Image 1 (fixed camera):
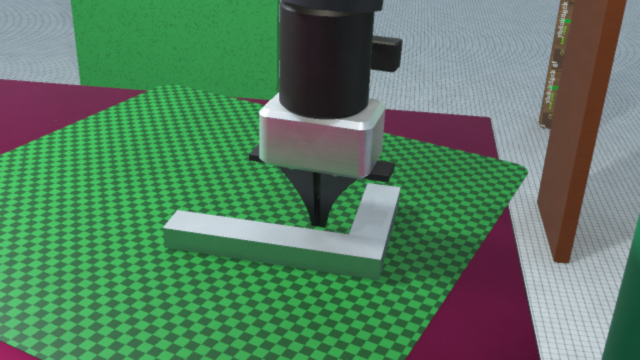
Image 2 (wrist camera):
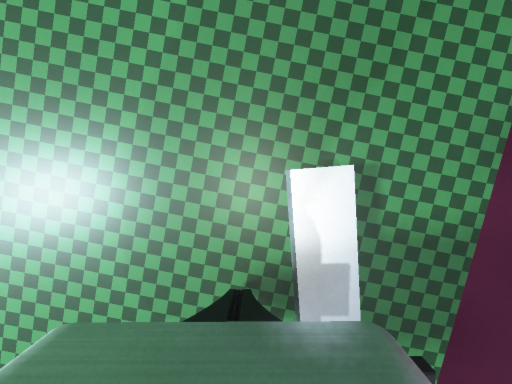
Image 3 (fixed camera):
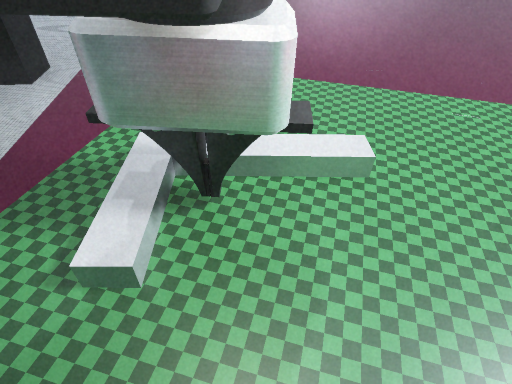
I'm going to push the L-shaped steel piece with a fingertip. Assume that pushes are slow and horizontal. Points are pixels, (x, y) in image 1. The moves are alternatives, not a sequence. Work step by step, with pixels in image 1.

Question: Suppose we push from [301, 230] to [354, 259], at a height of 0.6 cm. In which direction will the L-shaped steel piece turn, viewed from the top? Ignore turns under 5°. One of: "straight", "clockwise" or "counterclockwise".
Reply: Center of mass: [311, 234]
Looking along the push, its line passes 0.2 cm left of the center of mass.
The fingertip meets that side 57° from head-on, so it slides along it, and the force ends up left of the center of mass.
That turns it clockwise.
Answer: clockwise

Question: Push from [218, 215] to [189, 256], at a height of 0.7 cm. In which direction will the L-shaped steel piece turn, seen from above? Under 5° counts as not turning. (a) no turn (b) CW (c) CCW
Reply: Center of mass: [311, 234]
Looking along the push, its line passes 7.9 cm right of the center of mass.
Pushing on the right turns it counterclockwise.
Answer: c
